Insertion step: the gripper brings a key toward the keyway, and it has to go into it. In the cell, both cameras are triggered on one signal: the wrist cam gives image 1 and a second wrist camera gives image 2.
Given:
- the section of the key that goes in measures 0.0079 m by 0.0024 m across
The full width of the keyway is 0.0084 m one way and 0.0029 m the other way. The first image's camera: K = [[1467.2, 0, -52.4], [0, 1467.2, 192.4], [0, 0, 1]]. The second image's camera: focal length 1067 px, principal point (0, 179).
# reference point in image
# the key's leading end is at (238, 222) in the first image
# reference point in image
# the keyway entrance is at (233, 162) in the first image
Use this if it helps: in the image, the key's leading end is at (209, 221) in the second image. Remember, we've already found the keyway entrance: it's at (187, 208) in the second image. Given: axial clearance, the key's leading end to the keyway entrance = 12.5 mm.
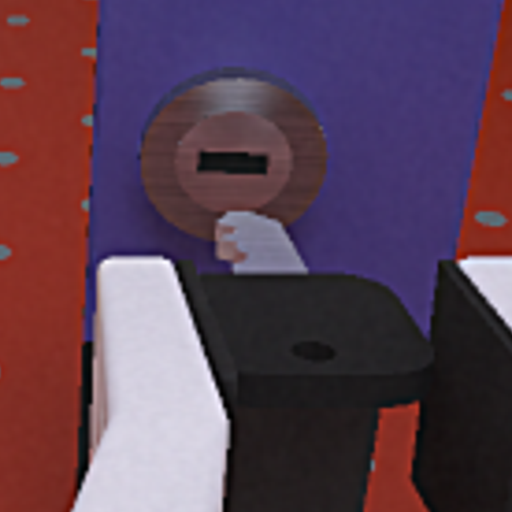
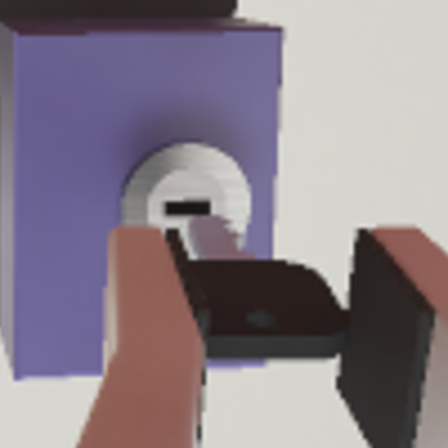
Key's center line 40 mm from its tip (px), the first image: (323, 389)
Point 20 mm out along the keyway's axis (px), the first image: (243, 247)
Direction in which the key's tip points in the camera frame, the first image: [0.00, -0.35, 0.94]
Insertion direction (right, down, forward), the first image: [0.11, -0.48, 0.87]
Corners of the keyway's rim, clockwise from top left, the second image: (163, 201), (211, 199), (210, 216), (162, 217)
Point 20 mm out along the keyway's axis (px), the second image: (224, 240)
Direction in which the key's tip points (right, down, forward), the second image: [0.00, -0.35, 0.94]
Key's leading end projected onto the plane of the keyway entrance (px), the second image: (187, 202)
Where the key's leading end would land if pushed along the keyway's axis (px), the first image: (232, 170)
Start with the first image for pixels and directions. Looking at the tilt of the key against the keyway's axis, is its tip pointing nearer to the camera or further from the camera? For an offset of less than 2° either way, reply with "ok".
Further
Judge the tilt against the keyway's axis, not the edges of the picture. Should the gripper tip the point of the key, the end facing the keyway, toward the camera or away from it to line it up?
Toward the camera
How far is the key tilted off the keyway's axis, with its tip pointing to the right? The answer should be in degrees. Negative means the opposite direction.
-8
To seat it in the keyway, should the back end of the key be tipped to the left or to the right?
left
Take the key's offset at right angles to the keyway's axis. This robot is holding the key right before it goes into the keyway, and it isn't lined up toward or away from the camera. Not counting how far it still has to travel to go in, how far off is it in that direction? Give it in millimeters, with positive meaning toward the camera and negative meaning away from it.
-1.0 mm
